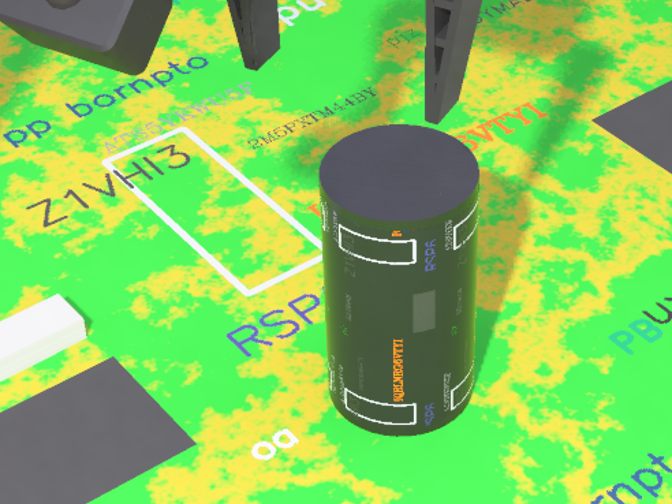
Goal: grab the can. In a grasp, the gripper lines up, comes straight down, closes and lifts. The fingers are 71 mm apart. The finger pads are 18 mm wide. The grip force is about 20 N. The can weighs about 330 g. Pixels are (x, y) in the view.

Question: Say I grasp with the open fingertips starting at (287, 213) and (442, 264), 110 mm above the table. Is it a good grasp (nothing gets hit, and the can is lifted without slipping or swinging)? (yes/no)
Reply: no
